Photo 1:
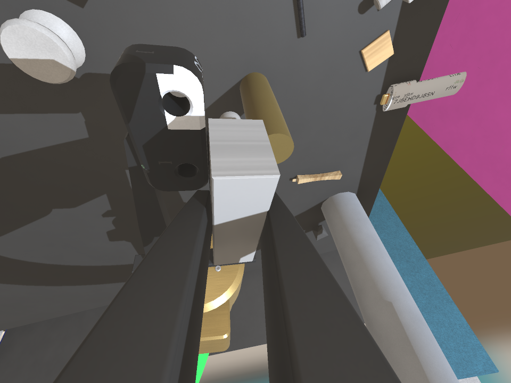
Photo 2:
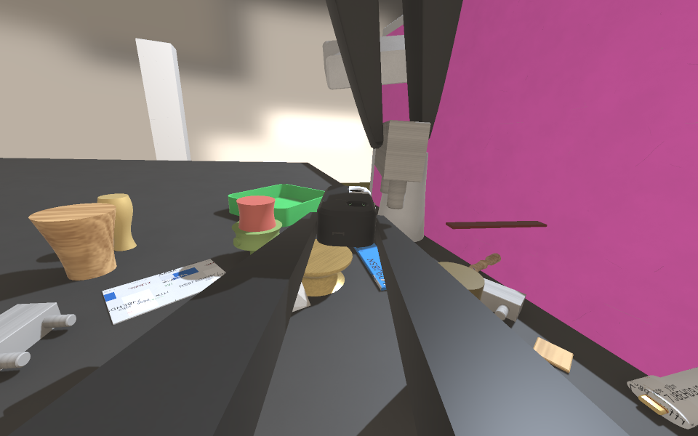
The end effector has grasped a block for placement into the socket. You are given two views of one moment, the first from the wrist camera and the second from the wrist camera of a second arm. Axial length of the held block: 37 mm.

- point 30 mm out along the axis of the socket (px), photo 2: [359, 137]
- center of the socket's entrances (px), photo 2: [356, 195]
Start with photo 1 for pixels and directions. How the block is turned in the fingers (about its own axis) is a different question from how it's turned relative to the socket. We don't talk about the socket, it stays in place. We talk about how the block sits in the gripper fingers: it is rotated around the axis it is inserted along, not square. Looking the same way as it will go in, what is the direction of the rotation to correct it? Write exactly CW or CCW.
CCW
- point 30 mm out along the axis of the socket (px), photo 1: [176, 207]
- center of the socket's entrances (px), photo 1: [182, 143]
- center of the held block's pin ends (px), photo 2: [390, 199]
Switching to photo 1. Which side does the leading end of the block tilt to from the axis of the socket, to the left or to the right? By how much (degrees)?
1° left
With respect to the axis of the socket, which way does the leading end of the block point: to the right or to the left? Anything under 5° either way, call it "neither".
neither
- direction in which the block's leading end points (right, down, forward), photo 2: [-0.06, 0.95, 0.31]
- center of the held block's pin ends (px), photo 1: [228, 153]
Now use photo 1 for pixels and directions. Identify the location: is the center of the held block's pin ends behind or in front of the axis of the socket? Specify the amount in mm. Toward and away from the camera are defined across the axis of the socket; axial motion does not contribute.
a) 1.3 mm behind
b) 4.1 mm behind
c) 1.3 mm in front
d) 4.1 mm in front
b
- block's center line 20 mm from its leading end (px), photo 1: [233, 190]
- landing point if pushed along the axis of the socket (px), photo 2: [390, 199]
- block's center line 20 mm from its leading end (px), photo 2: [395, 160]
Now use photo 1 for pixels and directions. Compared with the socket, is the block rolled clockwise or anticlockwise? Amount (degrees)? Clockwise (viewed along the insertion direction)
1° clockwise
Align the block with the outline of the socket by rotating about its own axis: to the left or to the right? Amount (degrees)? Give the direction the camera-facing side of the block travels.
1° left
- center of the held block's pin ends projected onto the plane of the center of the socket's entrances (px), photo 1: [228, 153]
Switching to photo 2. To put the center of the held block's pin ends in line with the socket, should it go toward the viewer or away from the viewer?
away
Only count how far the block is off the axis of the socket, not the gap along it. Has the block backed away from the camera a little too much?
No
